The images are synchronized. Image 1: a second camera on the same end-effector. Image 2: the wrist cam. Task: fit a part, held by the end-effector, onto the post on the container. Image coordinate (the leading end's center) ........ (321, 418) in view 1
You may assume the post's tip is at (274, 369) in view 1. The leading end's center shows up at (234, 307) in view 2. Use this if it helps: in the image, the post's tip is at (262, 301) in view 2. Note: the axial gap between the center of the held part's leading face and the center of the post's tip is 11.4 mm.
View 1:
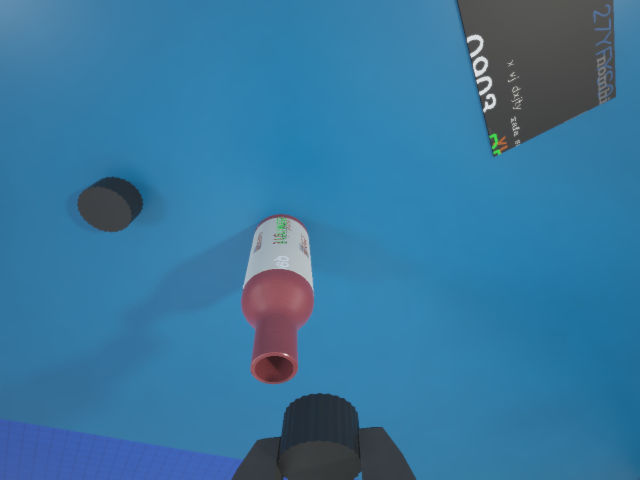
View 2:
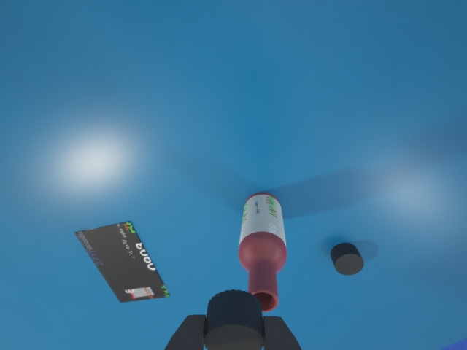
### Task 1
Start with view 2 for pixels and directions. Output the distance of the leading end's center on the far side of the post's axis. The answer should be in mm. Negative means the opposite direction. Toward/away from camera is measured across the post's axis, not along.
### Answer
-9.6
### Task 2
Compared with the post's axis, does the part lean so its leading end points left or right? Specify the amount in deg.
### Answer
left, 5 degrees
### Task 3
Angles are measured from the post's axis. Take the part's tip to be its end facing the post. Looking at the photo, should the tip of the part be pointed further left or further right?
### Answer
It should be pointed further right.
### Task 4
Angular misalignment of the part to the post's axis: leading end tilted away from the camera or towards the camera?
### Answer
towards
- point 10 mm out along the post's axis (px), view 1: (272, 400)
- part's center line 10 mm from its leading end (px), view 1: (320, 455)
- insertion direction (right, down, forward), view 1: [-0.09, -0.51, 0.86]
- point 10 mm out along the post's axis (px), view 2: (262, 323)
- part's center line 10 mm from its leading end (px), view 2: (234, 334)
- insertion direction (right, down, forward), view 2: [0.10, -0.41, 0.91]
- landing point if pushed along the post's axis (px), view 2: (237, 283)
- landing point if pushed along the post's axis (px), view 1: (318, 382)
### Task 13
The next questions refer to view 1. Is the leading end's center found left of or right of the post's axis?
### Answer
right
